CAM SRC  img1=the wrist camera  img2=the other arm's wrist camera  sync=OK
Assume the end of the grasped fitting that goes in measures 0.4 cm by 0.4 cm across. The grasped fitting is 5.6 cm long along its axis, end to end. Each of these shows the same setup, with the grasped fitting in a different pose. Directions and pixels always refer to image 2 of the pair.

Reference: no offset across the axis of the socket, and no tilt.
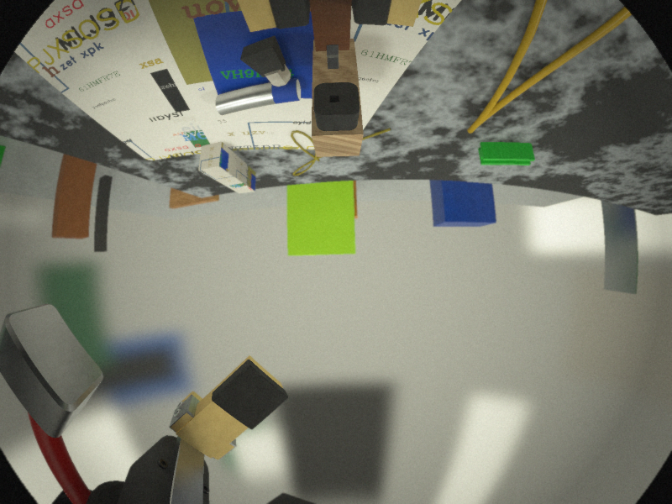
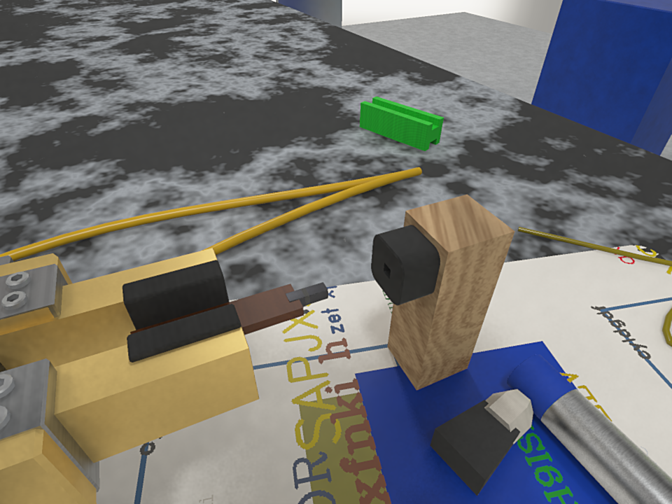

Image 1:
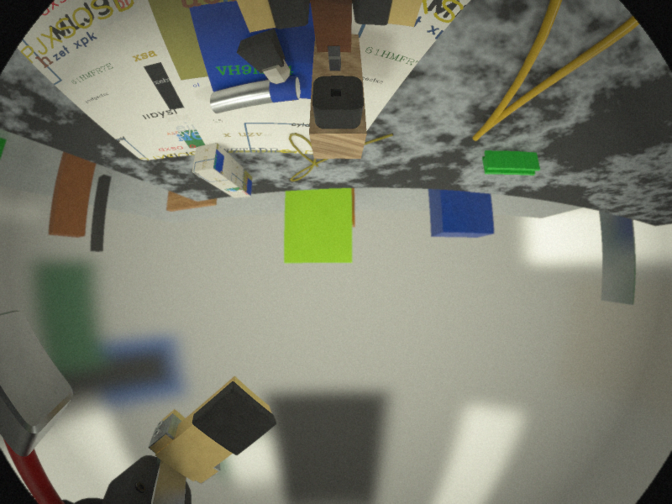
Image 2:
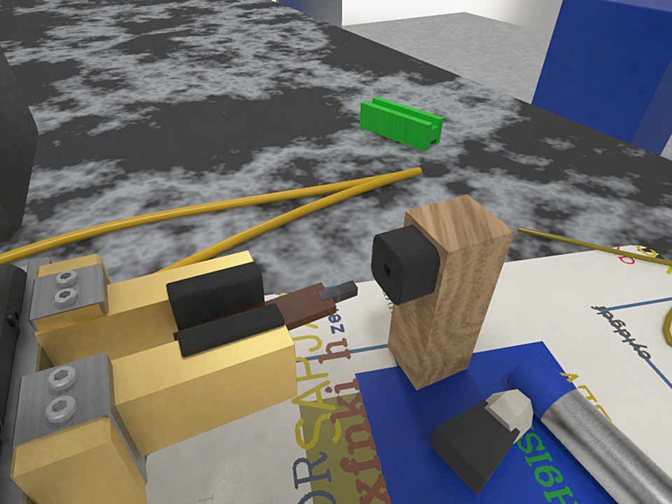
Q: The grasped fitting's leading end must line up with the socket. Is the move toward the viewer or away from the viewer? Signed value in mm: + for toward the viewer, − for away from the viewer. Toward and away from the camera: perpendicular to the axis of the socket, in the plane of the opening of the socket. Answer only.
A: +2.2
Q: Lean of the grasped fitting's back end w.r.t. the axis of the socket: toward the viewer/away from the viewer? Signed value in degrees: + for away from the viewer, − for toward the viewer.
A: -1

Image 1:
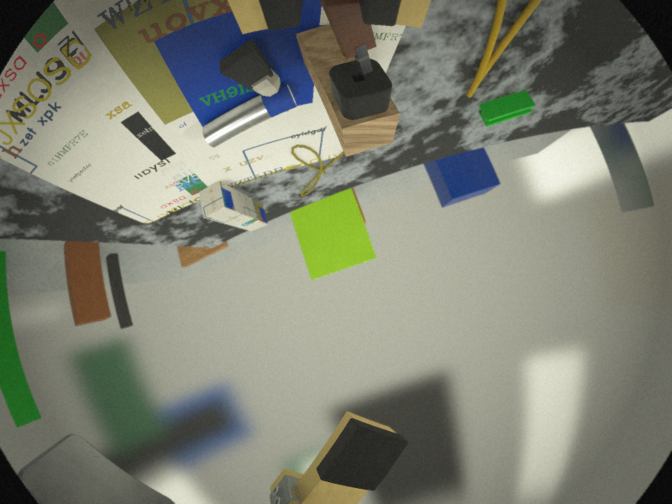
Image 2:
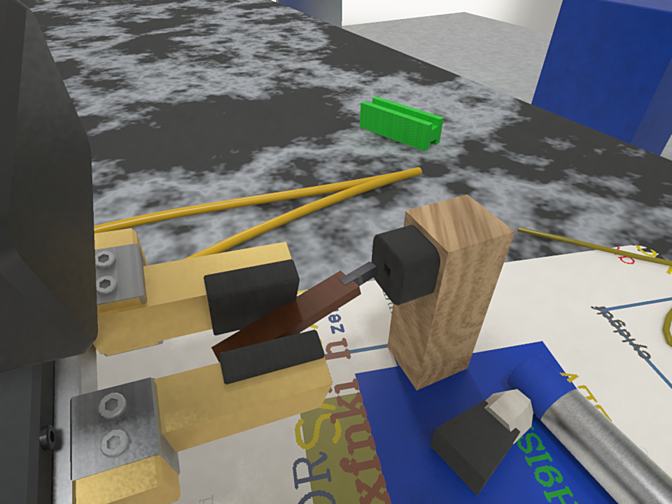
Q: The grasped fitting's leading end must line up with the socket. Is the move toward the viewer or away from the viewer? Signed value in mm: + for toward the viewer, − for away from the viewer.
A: +1.6

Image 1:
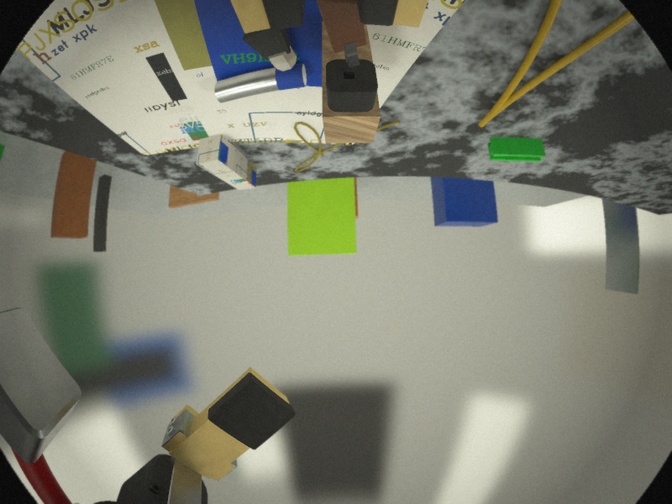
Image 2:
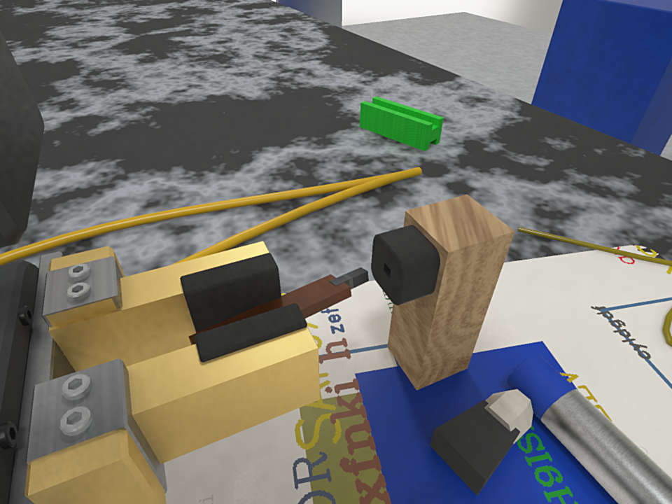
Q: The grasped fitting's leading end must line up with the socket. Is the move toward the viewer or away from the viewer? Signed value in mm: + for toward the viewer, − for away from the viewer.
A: +0.4
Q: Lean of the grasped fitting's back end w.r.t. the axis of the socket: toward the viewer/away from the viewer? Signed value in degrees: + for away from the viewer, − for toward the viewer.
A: -8

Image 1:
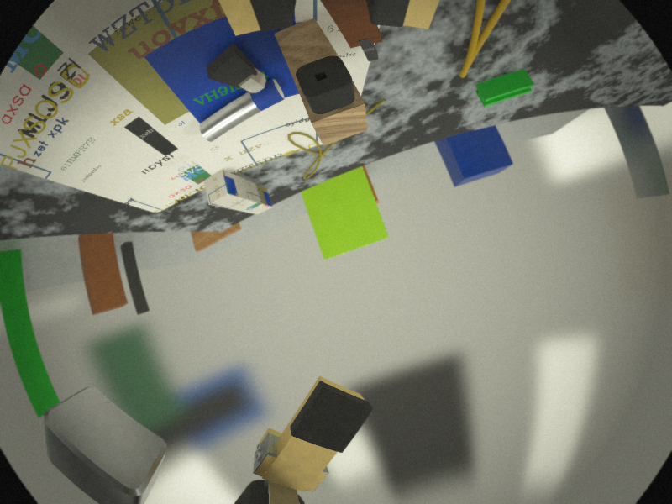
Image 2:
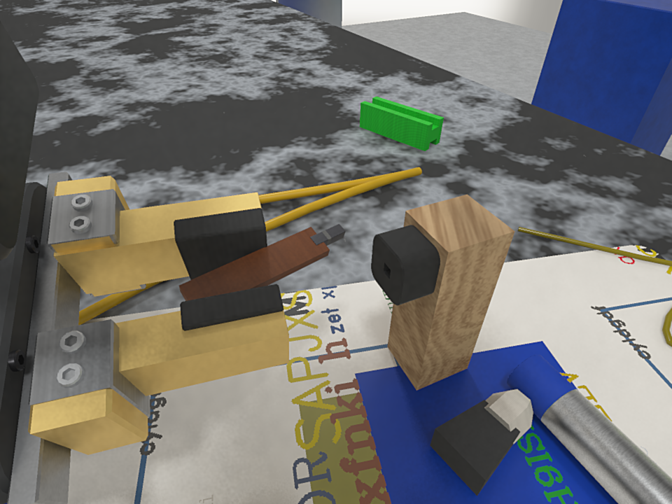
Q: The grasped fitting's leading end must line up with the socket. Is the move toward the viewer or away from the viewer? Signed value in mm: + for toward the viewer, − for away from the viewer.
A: +11.6
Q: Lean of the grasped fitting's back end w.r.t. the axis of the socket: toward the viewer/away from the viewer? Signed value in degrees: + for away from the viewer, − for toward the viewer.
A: -10

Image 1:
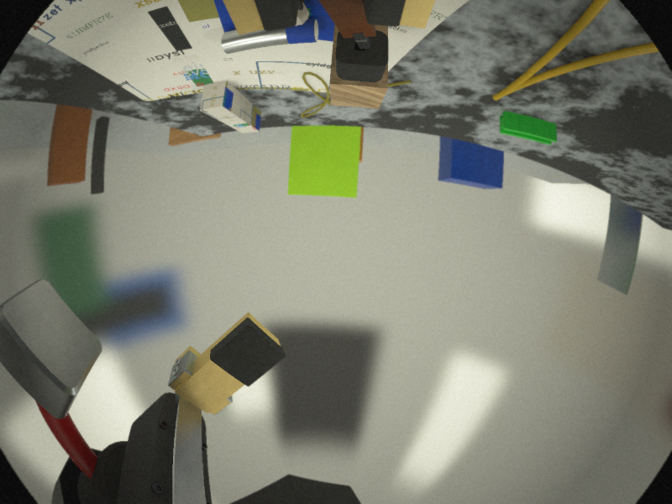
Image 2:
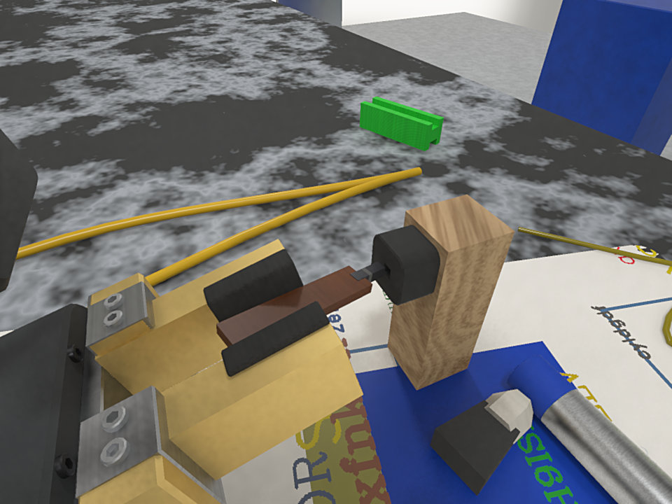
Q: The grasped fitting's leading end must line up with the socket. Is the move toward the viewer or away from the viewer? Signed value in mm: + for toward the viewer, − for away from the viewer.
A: +1.1
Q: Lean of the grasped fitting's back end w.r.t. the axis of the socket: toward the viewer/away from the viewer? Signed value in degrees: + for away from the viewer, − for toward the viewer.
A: -17
